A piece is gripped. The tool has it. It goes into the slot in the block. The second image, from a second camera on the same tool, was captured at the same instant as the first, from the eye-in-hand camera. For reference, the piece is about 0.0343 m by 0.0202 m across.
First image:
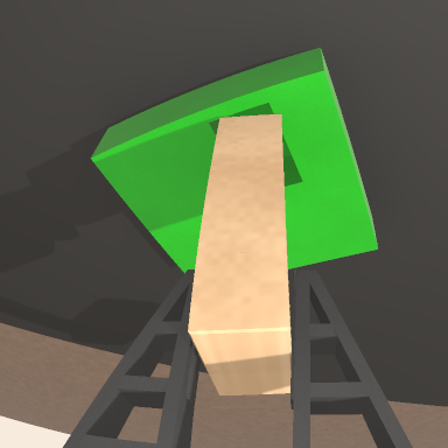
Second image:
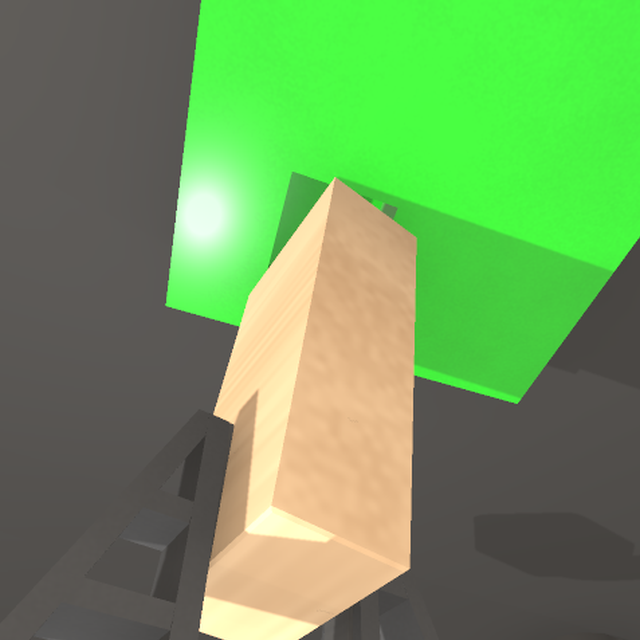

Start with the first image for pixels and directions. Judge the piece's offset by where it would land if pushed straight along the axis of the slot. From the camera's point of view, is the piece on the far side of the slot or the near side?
The far side

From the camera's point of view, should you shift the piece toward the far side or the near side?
The near side

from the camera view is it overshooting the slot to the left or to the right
to the left

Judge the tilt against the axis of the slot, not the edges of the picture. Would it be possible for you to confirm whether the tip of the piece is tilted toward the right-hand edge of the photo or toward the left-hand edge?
It is tilted toward the left-hand edge.

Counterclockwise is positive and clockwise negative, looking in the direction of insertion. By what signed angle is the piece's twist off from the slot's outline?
-18°

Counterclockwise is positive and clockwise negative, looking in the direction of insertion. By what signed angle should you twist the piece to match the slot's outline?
+18°

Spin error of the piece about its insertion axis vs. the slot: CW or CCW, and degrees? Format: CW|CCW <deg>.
CW 18
